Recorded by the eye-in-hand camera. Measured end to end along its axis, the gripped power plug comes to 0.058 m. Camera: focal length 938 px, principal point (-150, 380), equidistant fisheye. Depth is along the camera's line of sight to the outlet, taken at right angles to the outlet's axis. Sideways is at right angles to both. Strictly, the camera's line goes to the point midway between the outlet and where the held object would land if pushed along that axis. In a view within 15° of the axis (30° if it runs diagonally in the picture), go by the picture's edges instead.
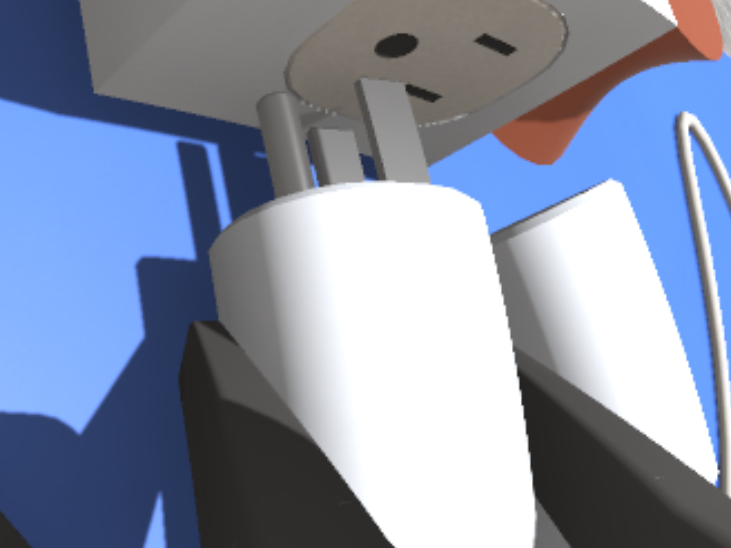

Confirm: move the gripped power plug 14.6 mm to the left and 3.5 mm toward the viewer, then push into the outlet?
Not yet. That move goes the wrong way. Turn the gripped power plug 14.1 degrees clockwise, as seen from its back end. Shift the gripped power plug 14.6 mm to the right and 3.5 mm toward the viewer. Then slide it straight in.

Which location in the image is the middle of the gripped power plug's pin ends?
(317, 102)

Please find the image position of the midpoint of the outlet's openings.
(430, 59)

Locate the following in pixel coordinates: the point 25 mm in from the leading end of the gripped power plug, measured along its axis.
(361, 306)

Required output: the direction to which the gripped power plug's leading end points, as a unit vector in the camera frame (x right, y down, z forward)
[-0.04, -0.97, 0.22]

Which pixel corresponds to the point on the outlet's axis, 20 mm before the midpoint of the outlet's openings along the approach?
(474, 224)

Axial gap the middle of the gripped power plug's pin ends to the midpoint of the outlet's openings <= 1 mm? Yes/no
yes

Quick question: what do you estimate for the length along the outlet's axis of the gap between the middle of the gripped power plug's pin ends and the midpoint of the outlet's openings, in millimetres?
0.4

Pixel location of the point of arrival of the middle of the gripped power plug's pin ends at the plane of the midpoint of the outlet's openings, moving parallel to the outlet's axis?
(316, 100)

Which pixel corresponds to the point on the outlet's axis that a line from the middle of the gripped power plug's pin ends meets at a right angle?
(431, 62)

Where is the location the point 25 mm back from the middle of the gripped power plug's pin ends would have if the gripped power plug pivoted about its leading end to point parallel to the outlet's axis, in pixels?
(357, 306)
